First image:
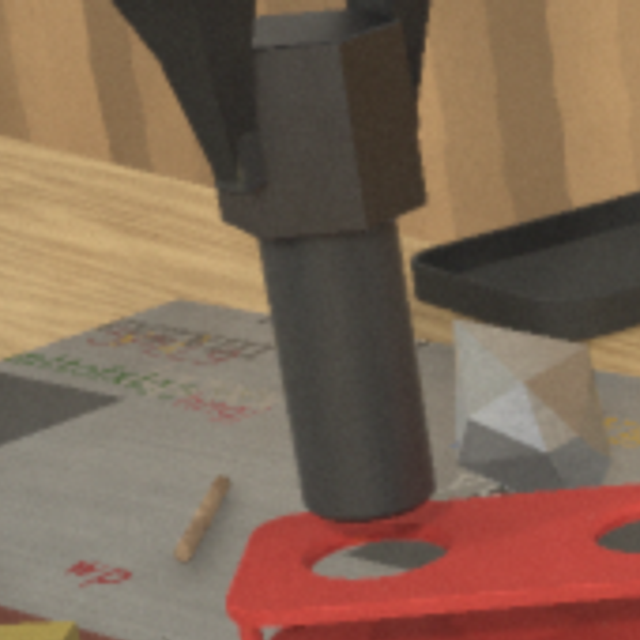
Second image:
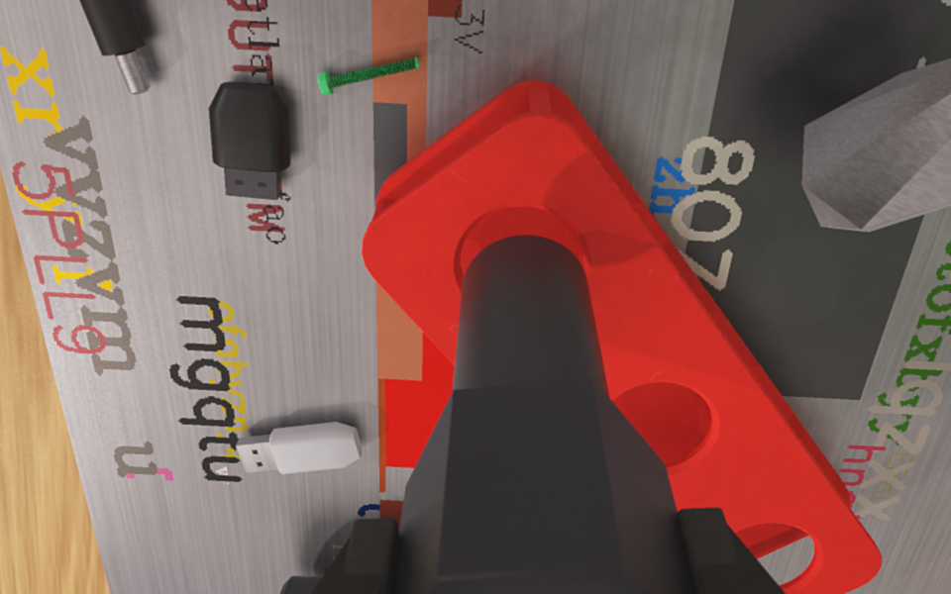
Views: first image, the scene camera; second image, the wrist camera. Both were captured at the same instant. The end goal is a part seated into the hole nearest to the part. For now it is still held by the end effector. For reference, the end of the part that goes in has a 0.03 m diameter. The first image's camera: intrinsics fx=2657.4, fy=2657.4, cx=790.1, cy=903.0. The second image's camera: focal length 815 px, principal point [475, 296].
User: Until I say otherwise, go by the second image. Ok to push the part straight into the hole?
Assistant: Yes. It's lined up and straight, so slide it straight in.
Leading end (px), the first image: [371, 502]
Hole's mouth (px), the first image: [377, 550]
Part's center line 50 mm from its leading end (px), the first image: [335, 282]
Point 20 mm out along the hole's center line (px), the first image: [364, 465]
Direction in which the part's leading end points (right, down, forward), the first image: [0.08, 0.88, 0.48]
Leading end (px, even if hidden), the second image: [524, 288]
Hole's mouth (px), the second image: [522, 266]
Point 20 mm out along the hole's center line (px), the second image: [523, 306]
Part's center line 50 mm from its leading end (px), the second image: [531, 419]
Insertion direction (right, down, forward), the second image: [0.03, -0.50, 0.87]
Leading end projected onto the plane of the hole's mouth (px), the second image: [523, 266]
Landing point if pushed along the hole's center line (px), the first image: [378, 549]
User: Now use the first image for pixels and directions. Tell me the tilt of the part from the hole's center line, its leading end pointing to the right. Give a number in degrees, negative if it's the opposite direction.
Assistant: 0
